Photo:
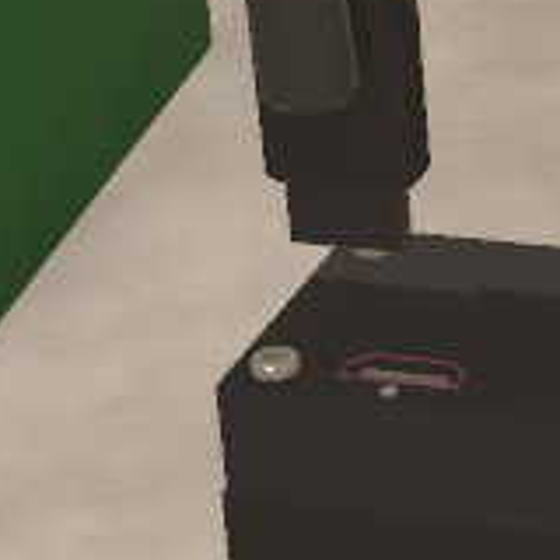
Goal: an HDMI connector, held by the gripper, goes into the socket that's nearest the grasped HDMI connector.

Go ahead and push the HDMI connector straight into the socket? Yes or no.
No. Move the HDMI connector 4.7 mm right and 9.0 mm to the far side. Then slide it straight in.
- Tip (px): (354, 240)
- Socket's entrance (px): (404, 370)
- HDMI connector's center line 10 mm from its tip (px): (347, 164)
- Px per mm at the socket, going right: 8.1
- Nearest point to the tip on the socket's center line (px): (392, 203)
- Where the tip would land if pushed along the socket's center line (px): (368, 411)
